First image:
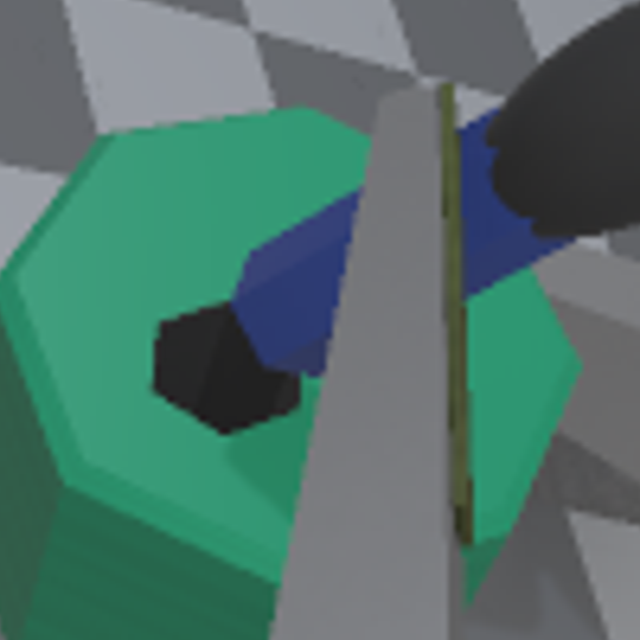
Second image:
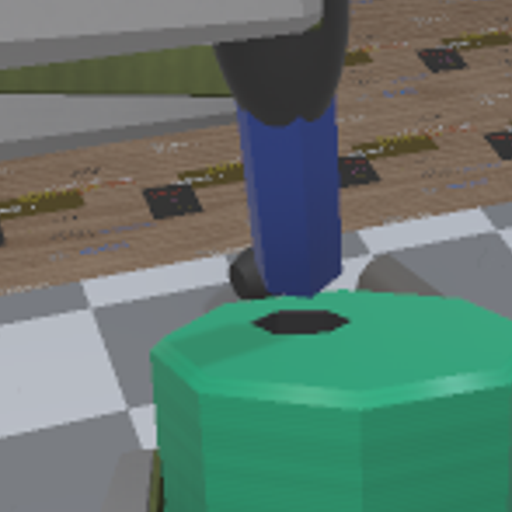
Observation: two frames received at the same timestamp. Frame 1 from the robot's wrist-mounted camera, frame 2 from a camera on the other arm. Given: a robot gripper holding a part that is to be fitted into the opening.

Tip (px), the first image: (280, 317)
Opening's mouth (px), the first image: (227, 366)
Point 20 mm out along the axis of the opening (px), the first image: (299, 160)
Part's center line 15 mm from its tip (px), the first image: (466, 213)
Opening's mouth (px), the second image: (301, 321)
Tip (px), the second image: (298, 269)
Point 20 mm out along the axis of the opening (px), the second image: (293, 113)
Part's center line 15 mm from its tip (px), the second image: (288, 144)
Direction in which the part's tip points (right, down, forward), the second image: [-0.02, 0.59, 0.81]
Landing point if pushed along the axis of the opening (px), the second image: (300, 327)
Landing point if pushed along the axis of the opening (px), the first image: (260, 371)
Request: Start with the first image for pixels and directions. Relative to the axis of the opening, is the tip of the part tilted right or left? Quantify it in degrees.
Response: 31° left
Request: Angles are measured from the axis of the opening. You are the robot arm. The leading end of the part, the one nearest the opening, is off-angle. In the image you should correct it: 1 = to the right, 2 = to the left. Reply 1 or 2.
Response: 1
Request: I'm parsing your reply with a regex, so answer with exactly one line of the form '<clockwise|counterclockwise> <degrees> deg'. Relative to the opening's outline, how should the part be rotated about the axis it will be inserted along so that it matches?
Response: counterclockwise 15 deg
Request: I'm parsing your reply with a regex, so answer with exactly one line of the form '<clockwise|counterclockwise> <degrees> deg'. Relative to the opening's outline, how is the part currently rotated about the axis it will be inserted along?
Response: clockwise 15 deg
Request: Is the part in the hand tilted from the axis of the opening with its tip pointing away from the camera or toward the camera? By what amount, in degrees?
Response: 6° toward
